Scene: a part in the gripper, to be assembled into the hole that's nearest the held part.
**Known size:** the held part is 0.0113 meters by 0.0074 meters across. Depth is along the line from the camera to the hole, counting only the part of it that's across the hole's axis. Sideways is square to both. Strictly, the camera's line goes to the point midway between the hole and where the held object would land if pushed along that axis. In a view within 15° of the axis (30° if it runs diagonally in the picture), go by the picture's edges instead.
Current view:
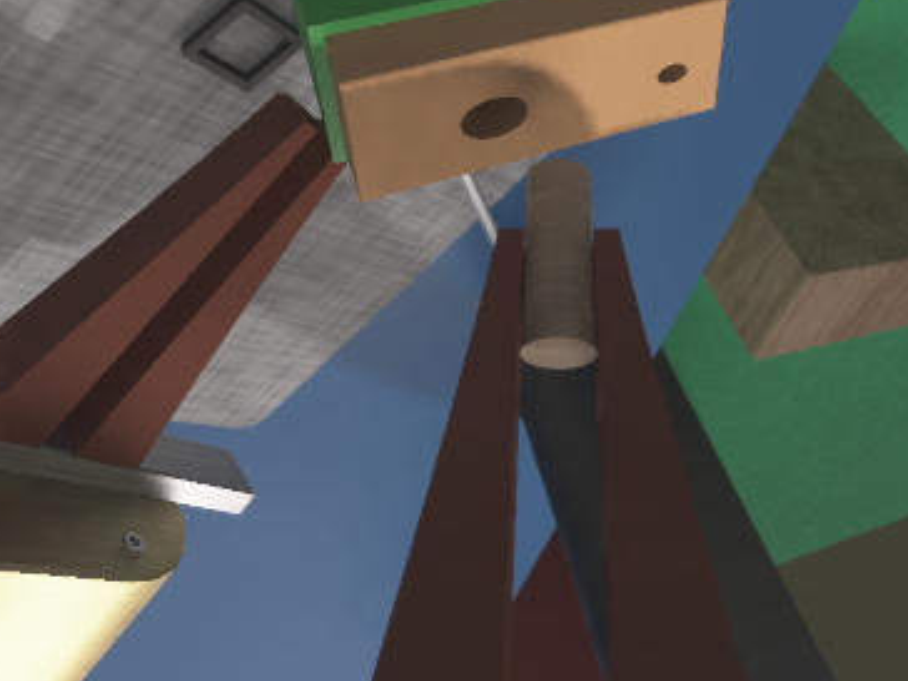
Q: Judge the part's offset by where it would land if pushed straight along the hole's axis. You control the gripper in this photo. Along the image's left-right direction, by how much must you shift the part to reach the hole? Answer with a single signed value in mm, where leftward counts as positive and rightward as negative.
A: +5 mm
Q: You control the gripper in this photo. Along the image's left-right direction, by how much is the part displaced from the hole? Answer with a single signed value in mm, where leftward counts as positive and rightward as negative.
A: -5 mm
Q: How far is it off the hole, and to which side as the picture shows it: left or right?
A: 5 mm to the right
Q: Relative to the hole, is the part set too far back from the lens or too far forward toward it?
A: Too far back from the lens, 10 mm.
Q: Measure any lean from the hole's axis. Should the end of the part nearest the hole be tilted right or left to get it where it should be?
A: left
